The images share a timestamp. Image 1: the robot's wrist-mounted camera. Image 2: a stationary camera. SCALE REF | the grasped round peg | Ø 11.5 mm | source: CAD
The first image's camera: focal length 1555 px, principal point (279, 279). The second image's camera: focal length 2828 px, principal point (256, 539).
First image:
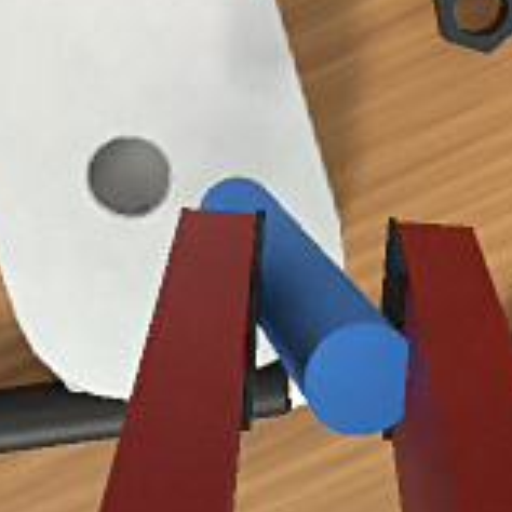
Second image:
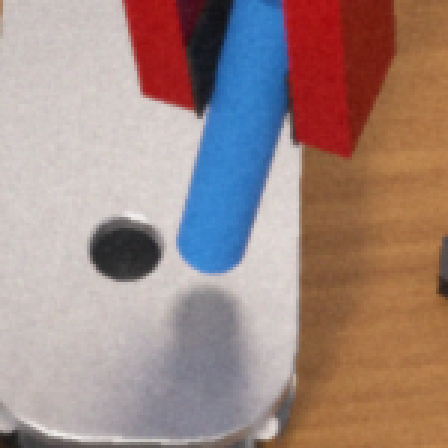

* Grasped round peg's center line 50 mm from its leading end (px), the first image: (305, 306)
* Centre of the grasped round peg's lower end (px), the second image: (211, 243)
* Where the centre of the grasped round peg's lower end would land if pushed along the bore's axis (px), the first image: (233, 191)
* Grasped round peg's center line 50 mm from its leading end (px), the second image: (255, 80)
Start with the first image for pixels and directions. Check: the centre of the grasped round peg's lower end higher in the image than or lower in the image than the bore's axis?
Lower
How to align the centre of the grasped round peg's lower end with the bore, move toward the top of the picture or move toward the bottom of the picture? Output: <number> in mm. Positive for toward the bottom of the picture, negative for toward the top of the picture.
-3
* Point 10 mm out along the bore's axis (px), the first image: (127, 192)
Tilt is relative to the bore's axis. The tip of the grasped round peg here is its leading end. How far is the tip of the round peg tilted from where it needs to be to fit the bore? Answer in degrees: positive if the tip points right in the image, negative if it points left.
-7°
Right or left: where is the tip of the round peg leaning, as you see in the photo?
left
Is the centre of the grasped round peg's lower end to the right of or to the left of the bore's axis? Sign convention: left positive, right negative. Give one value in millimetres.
-16
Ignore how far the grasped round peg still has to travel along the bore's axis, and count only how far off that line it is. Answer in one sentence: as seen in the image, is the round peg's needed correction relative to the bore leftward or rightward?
Its needed correction is leftward.
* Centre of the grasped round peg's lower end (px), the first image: (237, 216)
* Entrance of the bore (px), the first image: (129, 177)
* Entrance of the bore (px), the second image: (125, 247)
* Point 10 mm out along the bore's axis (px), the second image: (124, 218)
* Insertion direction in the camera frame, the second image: [-0.02, 0.38, 0.93]
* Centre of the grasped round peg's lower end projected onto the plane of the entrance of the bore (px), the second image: (211, 285)
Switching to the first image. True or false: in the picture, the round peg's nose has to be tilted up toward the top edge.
True
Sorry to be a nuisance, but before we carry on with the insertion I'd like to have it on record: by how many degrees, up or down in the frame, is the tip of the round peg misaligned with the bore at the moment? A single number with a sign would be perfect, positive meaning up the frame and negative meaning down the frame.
-2°
